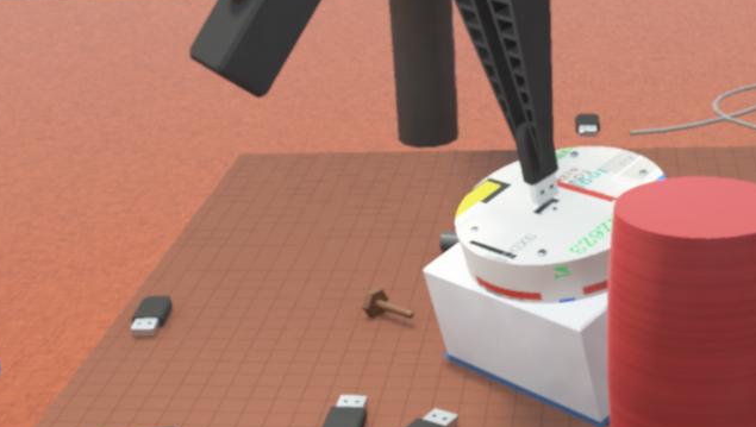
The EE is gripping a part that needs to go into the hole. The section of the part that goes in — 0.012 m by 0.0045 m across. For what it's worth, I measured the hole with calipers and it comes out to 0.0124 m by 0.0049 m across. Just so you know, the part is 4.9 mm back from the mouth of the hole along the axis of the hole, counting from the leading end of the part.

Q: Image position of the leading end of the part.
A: (545, 198)
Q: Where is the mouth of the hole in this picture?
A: (546, 206)
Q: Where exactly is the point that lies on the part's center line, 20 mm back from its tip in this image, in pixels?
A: (538, 160)
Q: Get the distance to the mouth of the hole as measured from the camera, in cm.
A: 60.1 cm
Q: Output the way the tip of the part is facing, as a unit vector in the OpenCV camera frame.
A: [0.24, 0.80, 0.54]
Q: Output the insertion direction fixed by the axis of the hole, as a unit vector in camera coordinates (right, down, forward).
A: [0.27, 0.81, 0.52]
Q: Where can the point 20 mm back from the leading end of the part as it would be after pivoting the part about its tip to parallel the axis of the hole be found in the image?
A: (536, 159)
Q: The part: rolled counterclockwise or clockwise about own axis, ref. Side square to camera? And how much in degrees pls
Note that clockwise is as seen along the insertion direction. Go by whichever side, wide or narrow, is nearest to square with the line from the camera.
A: Counterclockwise, 35°
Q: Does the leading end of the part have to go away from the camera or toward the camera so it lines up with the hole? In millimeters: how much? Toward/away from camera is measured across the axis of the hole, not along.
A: Away, 1.5 mm
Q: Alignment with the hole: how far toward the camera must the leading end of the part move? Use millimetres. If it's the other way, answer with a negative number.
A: -1.5
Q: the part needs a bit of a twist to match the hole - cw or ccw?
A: ccw
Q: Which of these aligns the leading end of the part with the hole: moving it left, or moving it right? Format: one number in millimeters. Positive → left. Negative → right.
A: 0.6
